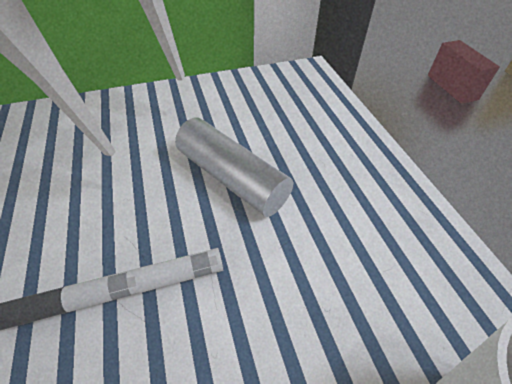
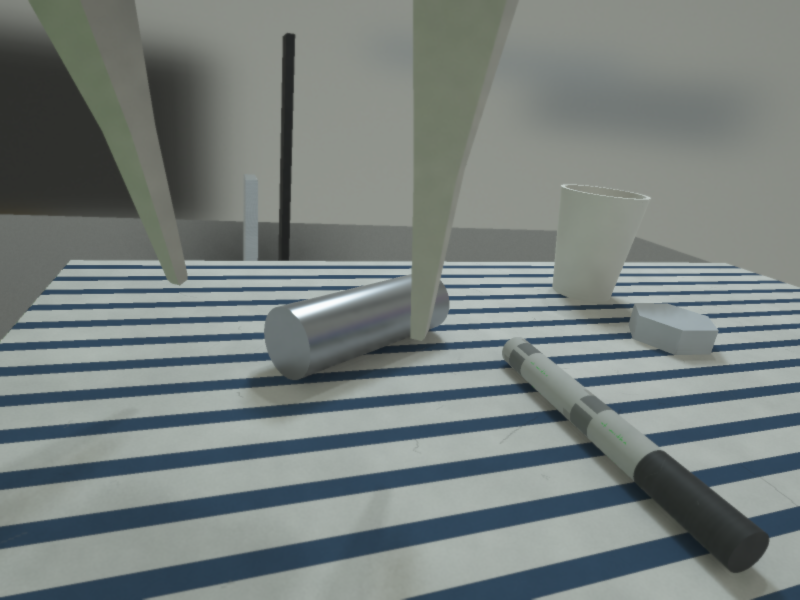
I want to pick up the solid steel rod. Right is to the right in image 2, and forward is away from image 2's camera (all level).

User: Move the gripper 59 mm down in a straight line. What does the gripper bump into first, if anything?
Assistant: The table
